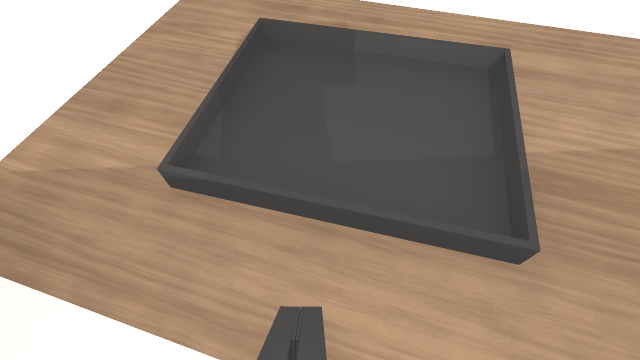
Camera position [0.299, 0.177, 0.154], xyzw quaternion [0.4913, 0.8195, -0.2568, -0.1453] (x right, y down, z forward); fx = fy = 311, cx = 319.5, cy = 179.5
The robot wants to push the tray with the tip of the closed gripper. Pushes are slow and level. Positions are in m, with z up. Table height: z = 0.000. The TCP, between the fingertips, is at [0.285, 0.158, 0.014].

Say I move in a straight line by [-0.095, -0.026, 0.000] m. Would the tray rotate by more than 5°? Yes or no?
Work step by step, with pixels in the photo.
The push goes from [300, 329] to [344, 149].
In the photo, it goes mostly up.
The center of mass is at [357, 116]. Projected to the push's height, it's at [358, 105].
The push's line passes through the center of mass.
Pushing up, through the center of mass, slides it with almost no turn.
Answer: No

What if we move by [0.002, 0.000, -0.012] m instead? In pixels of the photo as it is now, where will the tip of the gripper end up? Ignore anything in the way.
[300, 338]
